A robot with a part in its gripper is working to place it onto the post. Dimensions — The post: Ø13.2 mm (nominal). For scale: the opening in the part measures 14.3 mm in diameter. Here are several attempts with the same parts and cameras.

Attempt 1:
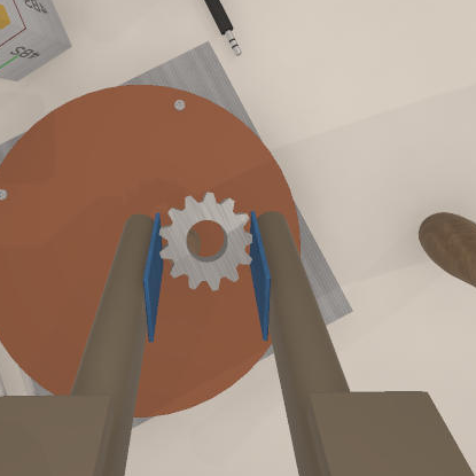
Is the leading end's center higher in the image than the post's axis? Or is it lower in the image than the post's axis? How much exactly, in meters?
0.005 m higher
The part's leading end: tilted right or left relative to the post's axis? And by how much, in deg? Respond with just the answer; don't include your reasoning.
3 degrees left
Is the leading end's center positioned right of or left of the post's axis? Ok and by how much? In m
0.009 m right
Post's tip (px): (182, 251)

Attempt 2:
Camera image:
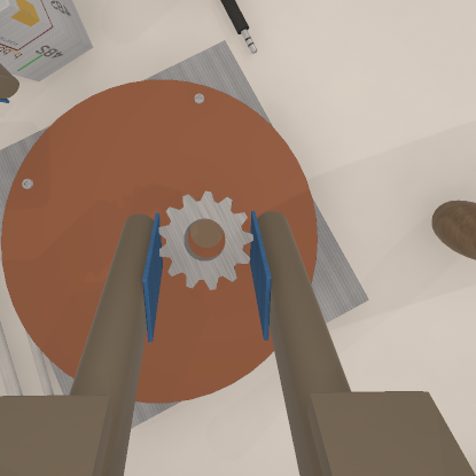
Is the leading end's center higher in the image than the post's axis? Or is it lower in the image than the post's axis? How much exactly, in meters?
0.002 m lower
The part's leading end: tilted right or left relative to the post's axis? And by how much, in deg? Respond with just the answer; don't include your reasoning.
4 degrees right
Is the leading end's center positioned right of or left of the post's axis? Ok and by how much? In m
0.000 m
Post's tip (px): (206, 231)

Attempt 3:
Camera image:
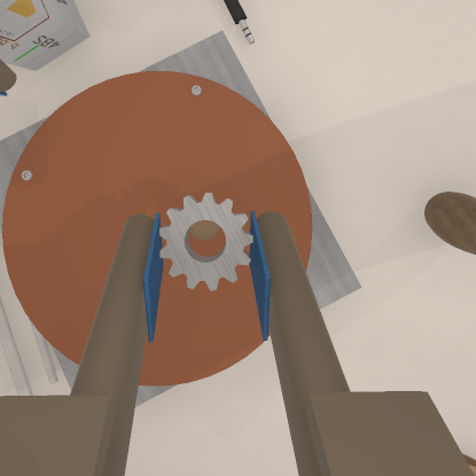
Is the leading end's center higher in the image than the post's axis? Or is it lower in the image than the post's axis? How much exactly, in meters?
0.004 m lower
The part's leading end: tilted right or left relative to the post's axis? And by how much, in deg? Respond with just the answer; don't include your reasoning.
3 degrees right
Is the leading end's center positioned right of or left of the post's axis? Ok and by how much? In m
0.001 m right
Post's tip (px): (203, 224)

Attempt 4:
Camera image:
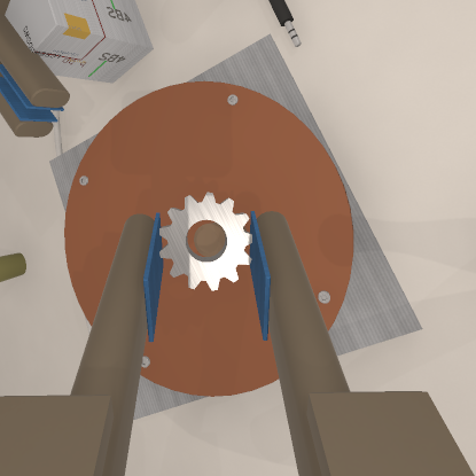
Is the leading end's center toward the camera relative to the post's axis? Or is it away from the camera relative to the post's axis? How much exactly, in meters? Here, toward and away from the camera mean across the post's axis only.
0.003 m toward
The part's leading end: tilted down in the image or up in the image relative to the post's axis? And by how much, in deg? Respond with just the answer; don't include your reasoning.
5 degrees up
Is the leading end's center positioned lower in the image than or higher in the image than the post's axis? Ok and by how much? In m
0.001 m higher
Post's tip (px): (207, 240)

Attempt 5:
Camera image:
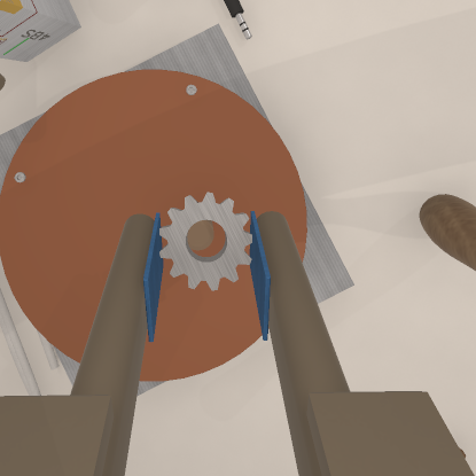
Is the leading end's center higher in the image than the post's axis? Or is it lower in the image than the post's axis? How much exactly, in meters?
0.001 m higher
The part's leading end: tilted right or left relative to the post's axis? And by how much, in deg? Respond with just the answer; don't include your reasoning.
0 degrees
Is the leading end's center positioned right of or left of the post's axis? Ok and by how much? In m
0.003 m right
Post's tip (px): (197, 234)

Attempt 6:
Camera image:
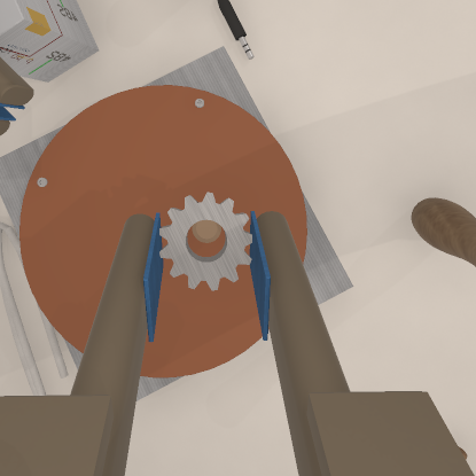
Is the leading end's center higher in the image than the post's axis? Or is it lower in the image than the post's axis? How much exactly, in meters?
0.002 m lower
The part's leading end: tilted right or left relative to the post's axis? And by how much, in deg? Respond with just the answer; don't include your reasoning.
0 degrees
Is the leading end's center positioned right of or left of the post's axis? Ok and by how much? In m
0.000 m
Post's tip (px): (206, 228)

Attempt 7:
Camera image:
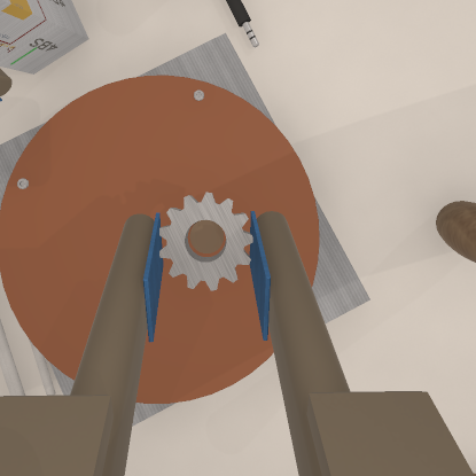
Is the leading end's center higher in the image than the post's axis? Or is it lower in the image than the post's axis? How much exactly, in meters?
0.000 m
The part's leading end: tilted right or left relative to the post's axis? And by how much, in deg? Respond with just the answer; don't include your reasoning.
2 degrees right
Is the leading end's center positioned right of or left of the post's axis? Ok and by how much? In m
0.000 m
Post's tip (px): (206, 236)

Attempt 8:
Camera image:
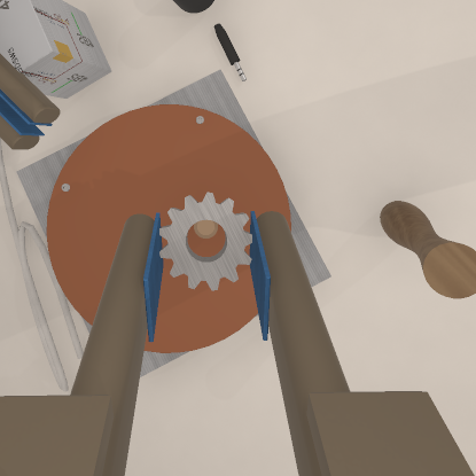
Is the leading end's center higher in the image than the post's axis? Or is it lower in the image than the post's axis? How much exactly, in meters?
0.000 m
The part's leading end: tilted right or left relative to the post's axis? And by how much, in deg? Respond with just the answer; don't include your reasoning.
0 degrees
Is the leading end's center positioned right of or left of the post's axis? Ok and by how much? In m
0.000 m
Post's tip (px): (205, 226)
